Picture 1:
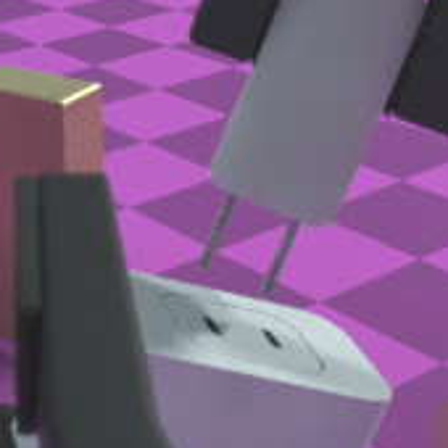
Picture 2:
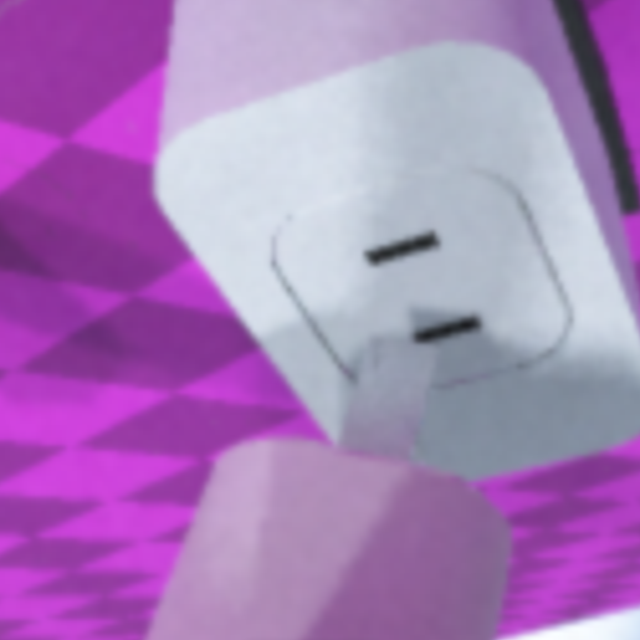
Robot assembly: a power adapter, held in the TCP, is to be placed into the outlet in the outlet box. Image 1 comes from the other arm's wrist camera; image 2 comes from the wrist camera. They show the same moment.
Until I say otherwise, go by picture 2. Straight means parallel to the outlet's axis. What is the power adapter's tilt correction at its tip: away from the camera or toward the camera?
The tip needs 4° toward the camera.

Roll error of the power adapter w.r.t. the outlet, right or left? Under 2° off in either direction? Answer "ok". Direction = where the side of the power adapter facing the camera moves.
right

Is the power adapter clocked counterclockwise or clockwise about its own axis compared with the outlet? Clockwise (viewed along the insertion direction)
clockwise

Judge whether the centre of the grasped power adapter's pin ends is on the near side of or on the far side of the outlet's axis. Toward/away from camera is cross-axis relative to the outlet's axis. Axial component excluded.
far side

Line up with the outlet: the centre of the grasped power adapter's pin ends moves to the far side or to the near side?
near side

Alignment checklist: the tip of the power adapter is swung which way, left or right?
right
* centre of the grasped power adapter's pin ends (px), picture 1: (231, 282)
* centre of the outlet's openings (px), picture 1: (241, 332)
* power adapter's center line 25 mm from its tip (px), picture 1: (283, 161)
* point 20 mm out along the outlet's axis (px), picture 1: (280, 238)
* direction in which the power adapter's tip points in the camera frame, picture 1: [-0.39, 0.92, 0.03]
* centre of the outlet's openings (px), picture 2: (425, 291)
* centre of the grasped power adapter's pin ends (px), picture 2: (402, 387)
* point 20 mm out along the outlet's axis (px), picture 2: (439, 465)
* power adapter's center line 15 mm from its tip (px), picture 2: (366, 515)
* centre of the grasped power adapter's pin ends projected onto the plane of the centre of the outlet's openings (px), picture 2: (398, 325)
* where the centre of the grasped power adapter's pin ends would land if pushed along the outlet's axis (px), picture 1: (217, 317)

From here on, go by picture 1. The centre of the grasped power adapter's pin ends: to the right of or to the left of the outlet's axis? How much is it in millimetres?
5.3 mm left

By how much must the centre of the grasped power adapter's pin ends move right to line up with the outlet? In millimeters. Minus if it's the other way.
5.3
